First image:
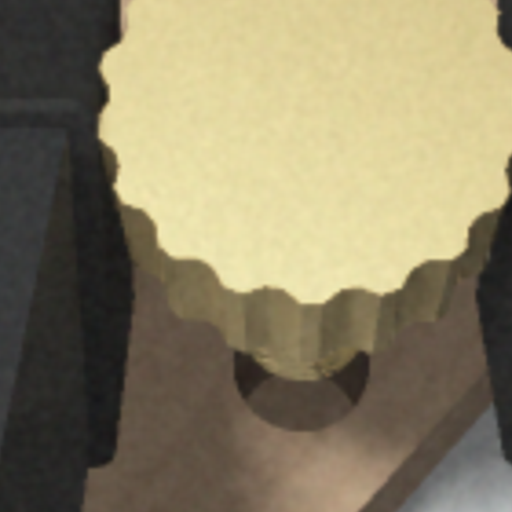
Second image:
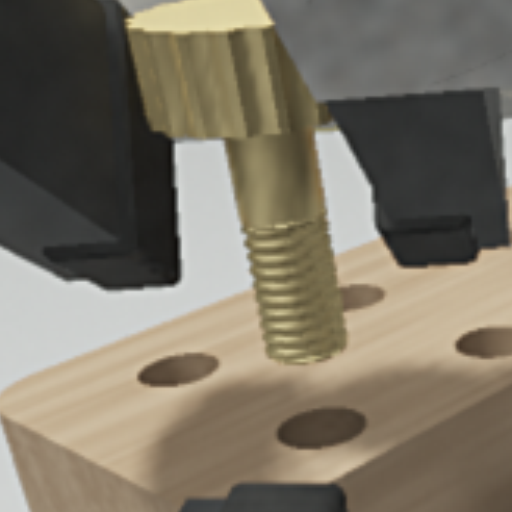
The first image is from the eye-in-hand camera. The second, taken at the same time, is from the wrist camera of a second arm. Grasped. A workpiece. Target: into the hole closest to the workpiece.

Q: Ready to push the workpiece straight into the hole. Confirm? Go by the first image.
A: Yes. It's lined up and straight, so slide it straight in.
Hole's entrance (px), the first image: (301, 364)
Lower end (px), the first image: (302, 319)
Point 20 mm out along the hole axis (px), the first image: (305, 276)
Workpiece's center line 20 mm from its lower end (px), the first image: (307, 217)
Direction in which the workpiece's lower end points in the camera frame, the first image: [0.00, 0.50, 0.87]
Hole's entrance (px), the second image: (321, 427)
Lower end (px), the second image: (307, 348)
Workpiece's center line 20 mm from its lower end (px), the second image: (276, 179)
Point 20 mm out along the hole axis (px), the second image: (293, 269)
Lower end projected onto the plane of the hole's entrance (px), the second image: (321, 426)
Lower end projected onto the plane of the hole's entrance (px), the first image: (301, 361)
